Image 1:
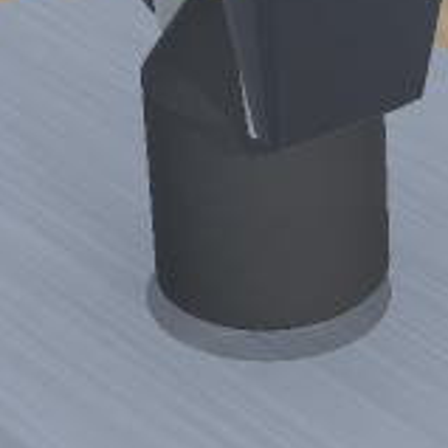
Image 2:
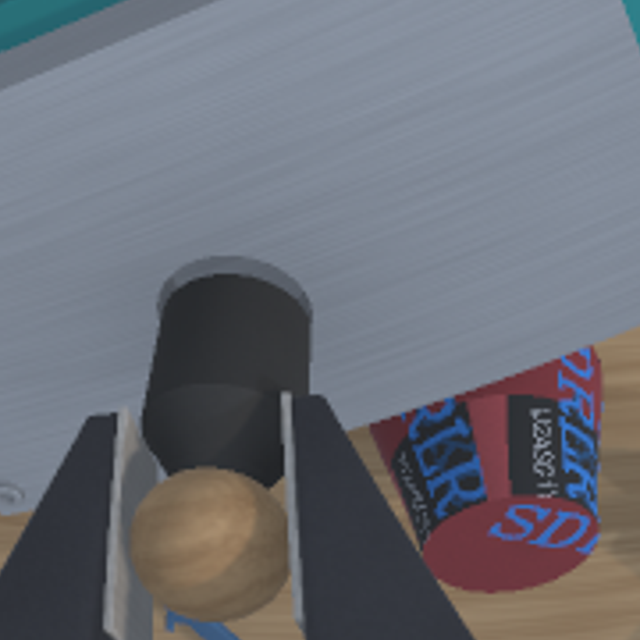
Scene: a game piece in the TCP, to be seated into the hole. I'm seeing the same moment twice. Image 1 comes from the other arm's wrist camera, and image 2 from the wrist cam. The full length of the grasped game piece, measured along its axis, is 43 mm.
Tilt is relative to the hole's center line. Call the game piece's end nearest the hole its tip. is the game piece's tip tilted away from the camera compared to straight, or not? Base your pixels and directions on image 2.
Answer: no

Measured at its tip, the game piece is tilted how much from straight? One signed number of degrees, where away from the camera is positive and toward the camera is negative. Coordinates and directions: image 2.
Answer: -3°

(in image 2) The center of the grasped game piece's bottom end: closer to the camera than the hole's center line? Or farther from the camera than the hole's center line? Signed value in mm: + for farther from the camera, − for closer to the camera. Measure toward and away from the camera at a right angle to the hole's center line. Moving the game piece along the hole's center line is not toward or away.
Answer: 0
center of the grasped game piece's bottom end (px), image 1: (273, 269)
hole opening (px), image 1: (269, 290)
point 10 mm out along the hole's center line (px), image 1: (269, 187)
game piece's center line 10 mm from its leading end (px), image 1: (267, 164)
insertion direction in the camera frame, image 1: [-0.03, 0.91, 0.42]
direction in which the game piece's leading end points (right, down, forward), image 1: [0.02, 0.91, 0.41]
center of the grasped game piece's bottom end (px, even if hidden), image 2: (236, 325)
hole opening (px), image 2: (234, 314)
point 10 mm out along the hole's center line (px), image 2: (229, 367)
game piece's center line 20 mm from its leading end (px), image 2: (222, 443)
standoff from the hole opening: 2 mm
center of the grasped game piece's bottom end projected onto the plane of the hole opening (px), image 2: (237, 313)
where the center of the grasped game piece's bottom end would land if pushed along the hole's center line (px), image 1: (273, 292)
